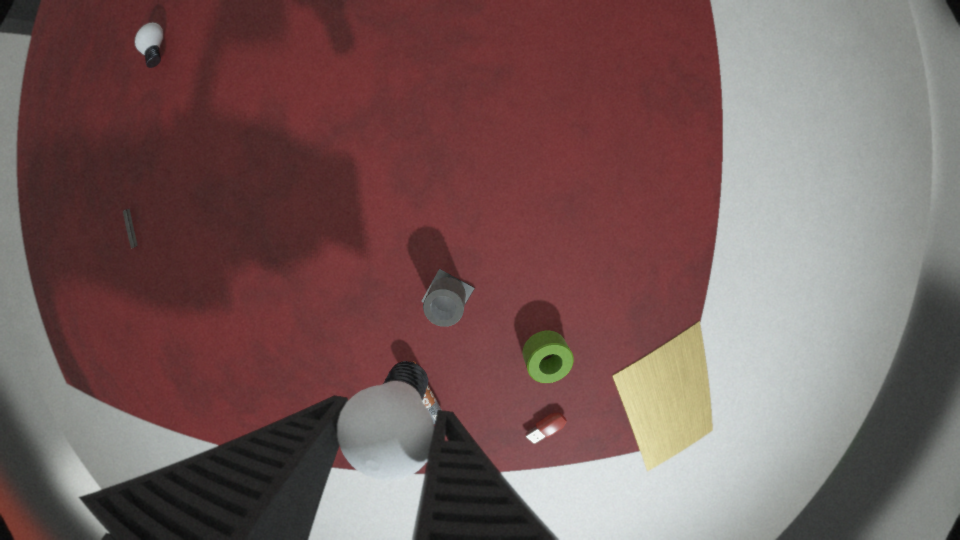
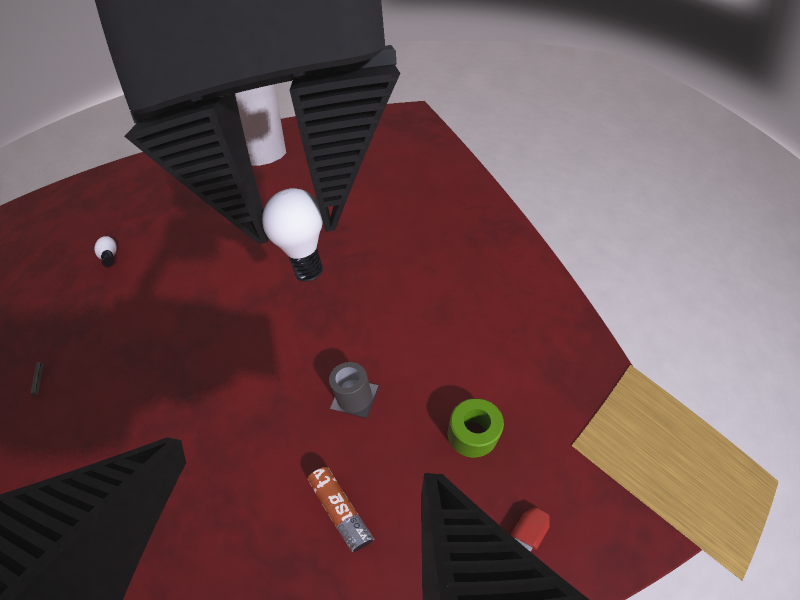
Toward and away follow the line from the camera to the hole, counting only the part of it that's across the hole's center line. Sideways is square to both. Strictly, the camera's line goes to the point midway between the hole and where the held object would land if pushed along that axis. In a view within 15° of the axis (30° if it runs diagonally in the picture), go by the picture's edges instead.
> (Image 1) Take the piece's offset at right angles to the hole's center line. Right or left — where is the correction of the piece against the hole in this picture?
Right
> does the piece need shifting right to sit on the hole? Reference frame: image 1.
yes
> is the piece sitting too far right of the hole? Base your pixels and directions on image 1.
no
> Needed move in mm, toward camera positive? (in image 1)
-4 mm
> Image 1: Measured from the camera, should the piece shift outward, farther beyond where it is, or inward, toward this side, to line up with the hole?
Outward
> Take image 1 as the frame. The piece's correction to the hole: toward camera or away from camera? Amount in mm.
Away from camera, 4 mm.
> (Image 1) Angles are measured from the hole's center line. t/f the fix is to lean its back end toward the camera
false
